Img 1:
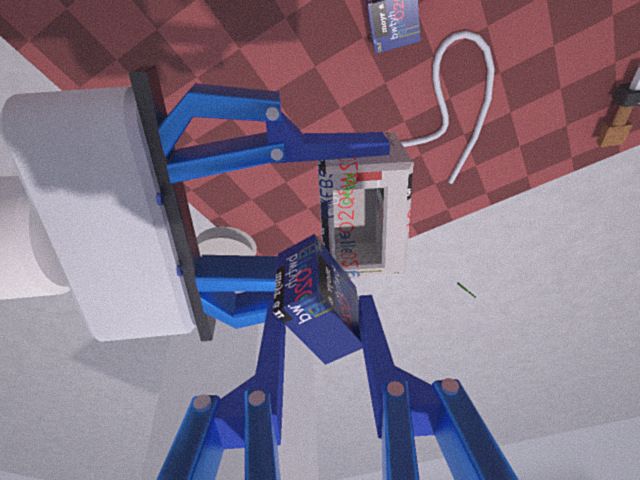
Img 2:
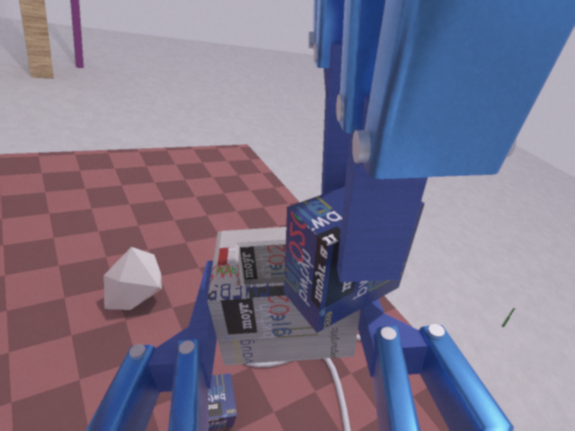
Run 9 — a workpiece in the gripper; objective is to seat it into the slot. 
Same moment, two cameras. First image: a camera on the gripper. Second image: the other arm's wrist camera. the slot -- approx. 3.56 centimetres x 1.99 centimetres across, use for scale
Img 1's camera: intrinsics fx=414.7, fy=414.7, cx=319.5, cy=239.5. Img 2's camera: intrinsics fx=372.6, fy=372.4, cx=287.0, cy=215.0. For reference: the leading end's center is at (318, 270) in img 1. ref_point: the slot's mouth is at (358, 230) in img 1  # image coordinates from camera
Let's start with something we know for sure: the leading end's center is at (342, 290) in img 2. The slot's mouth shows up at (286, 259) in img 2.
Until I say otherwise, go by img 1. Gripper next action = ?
Swing the workpiece's back end 4 degrees closer to the camera, pivoting on its leading end. Roll it 30 degrees clockwise, as seen from its back end. Shift the workpiece 18.8 mm right and 15.8 mm closer to the camera. Then guide it straight in.

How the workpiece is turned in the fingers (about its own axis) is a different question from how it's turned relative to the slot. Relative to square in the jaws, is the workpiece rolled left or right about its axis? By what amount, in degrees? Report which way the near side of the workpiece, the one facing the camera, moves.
left, 30 degrees
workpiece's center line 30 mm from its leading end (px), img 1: (321, 321)
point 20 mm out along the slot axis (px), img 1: (365, 257)
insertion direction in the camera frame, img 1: [-0.03, -0.51, 0.86]
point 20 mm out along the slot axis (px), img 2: (284, 216)
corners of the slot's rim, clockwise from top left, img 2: (238, 244), (331, 238), (339, 276), (236, 283)
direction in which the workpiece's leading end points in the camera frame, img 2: [-0.03, 0.80, 0.60]
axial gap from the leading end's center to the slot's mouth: 1.4 mm
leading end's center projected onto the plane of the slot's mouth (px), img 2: (341, 293)
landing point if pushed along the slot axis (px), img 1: (318, 268)

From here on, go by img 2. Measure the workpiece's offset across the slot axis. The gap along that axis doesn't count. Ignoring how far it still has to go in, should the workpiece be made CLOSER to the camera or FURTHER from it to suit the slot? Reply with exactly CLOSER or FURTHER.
FURTHER

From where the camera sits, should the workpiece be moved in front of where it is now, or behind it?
behind
